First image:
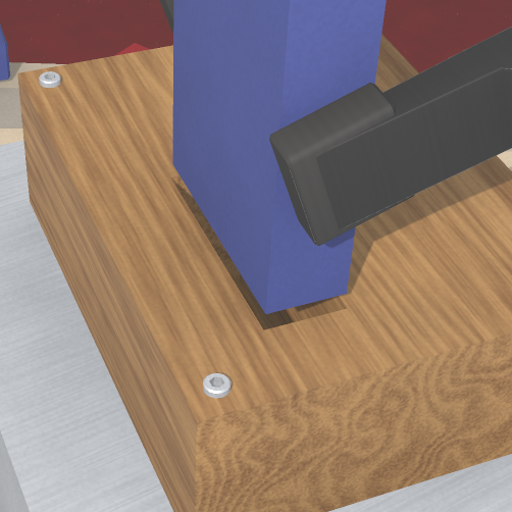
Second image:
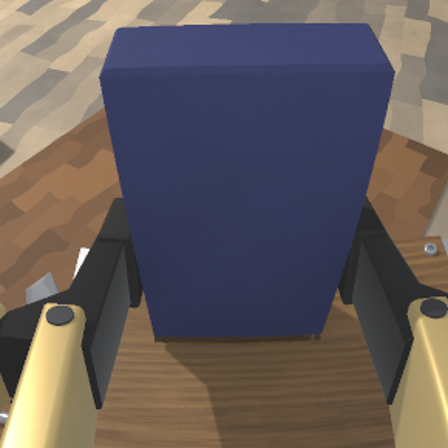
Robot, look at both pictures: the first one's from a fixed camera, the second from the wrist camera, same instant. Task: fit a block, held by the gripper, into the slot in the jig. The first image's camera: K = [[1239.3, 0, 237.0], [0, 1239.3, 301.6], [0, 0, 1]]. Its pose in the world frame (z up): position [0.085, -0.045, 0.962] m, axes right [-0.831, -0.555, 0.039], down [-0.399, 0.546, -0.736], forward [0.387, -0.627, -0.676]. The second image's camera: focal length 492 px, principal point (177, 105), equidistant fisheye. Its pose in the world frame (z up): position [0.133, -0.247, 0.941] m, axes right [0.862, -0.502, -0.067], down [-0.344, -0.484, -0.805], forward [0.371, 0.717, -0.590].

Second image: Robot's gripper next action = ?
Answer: It's lined up and straight, so slide it straight in.

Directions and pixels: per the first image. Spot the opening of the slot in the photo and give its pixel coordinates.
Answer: (254, 239)

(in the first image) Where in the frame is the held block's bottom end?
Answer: (254, 229)

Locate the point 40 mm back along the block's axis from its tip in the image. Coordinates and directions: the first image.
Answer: (267, 32)

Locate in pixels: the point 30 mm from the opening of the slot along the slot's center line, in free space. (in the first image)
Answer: (262, 99)

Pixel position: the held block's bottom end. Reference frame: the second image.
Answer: (237, 314)

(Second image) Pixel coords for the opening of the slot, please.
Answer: (237, 318)

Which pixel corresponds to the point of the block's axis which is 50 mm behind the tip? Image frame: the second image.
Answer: (243, 189)

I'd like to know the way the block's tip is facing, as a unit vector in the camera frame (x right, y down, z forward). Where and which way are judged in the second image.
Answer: [0.07, 0.80, 0.59]

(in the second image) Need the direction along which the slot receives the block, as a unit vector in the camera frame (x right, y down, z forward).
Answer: [0.07, 0.80, 0.59]

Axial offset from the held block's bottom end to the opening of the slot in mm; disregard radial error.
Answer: 2.4 mm

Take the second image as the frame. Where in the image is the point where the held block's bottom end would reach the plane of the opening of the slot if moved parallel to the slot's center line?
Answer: (237, 318)

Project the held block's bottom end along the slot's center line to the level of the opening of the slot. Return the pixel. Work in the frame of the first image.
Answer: (253, 239)
